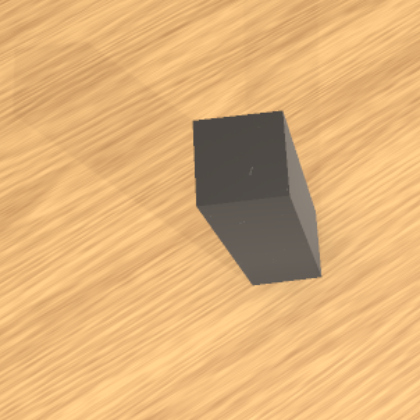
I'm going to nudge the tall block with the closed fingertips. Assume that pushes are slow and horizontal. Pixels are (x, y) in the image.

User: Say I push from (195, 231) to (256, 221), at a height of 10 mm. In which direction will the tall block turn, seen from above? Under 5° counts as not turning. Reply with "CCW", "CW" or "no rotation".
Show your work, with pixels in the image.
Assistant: In the image, it goes mostly right.
The center of mass is at (265, 209). Projected to the push's height, it's at (282, 242).
The push's line passes above the center of mass.
Pushing right, above the center of mass, turns it clockwise.
Answer: CW
